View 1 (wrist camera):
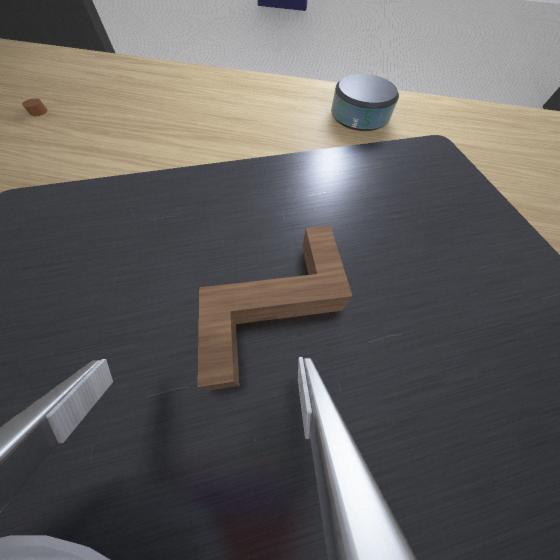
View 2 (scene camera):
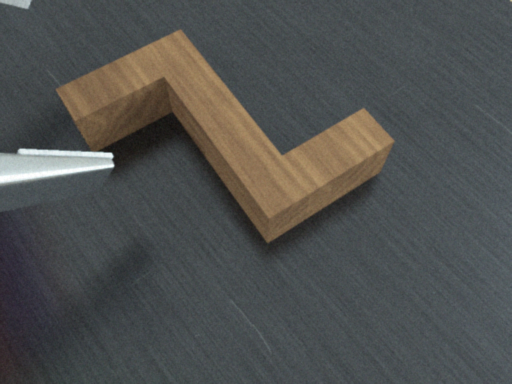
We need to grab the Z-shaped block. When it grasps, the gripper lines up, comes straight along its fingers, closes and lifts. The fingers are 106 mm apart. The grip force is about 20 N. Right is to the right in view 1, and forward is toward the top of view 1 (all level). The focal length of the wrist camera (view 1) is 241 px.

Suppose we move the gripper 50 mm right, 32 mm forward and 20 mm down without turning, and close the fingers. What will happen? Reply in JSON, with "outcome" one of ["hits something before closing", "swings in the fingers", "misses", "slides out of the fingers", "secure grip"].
{"outcome": "hits something before closing"}

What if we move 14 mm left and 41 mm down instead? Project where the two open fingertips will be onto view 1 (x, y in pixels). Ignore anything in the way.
[124, 378] and [273, 377]

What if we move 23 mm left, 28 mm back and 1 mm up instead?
[43, 428] and [256, 425]
